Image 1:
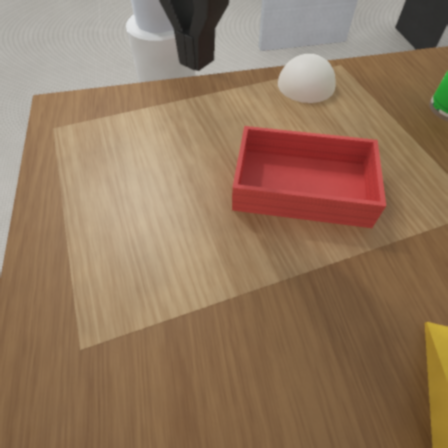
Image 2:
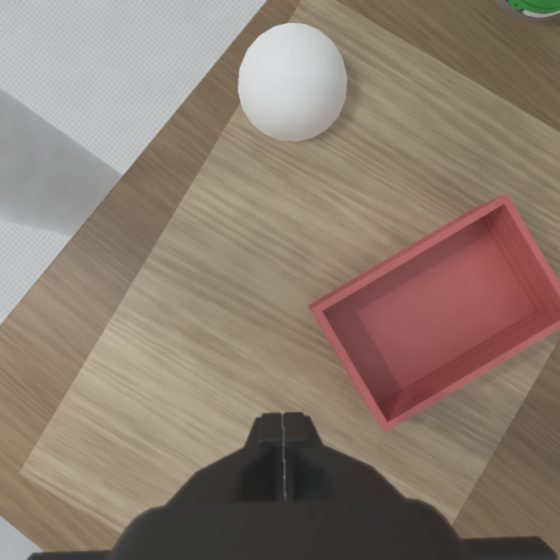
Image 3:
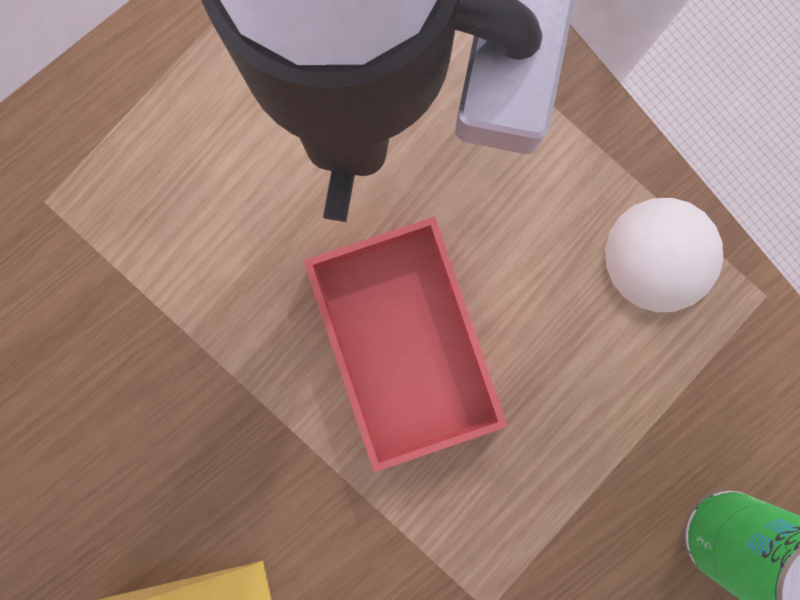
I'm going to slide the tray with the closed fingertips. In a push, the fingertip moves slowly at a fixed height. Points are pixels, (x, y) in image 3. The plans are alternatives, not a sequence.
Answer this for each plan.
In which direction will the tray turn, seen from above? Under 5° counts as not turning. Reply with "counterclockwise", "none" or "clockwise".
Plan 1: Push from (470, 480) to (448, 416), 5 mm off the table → none
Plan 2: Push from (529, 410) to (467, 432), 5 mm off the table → clockwise
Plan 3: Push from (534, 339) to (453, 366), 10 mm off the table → clockwise
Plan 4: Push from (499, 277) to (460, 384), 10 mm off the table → clockwise
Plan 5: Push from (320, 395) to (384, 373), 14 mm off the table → counterclockwise
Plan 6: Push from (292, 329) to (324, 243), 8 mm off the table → clockwise
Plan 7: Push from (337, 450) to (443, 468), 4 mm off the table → counterclockwise
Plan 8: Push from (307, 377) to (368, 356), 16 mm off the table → none
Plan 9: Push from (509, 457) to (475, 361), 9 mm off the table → counterclockwise
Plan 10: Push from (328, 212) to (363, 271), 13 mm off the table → none
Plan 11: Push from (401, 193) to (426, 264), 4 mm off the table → clockwise
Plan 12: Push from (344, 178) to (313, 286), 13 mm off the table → counterclockwise
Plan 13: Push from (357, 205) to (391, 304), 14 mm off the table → none
